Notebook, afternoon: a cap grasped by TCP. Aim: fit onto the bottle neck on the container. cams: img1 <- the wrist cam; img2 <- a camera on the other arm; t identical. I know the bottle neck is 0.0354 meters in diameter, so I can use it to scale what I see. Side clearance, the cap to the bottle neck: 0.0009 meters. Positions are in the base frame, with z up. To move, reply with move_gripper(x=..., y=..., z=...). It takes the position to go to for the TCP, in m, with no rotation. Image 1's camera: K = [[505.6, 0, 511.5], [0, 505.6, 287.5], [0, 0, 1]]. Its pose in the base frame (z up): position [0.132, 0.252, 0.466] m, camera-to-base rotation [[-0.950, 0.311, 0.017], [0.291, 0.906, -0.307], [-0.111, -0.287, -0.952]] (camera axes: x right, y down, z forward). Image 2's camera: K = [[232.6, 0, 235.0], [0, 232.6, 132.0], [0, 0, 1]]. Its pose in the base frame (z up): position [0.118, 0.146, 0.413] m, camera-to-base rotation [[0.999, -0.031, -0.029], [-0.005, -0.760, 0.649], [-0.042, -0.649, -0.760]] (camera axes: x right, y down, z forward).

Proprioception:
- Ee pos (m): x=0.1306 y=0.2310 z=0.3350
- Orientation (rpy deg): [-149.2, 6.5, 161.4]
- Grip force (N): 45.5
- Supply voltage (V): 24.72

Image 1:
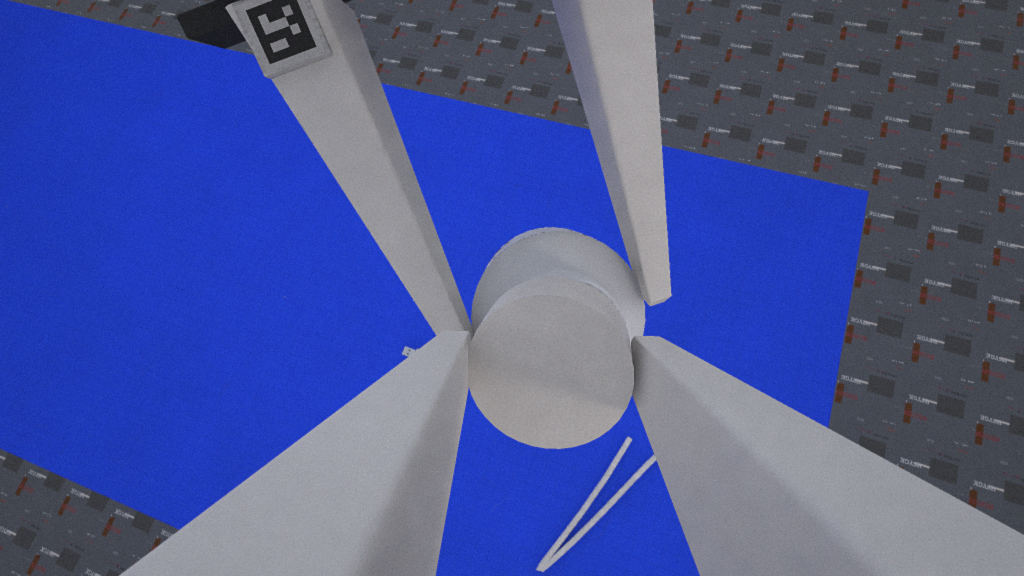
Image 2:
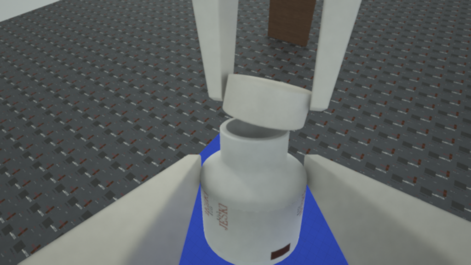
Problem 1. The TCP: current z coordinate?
0.3350
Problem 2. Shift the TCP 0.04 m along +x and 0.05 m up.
move_gripper(x=0.1706, y=0.2310, z=0.3850)
